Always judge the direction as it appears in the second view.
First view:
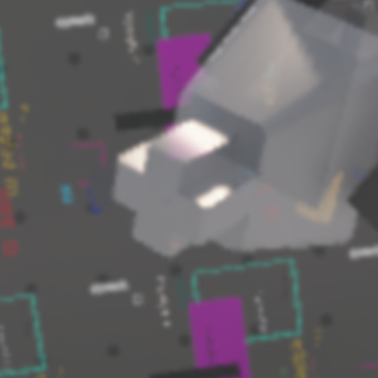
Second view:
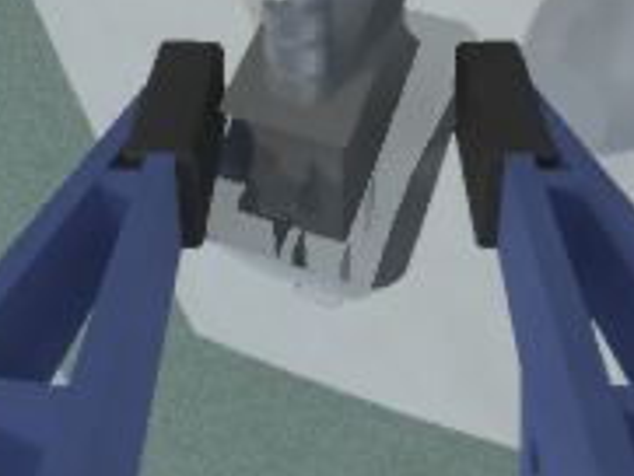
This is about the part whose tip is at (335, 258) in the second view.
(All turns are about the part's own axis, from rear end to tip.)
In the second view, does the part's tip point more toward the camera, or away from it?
Away

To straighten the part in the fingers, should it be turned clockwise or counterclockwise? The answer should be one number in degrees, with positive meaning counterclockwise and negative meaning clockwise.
19
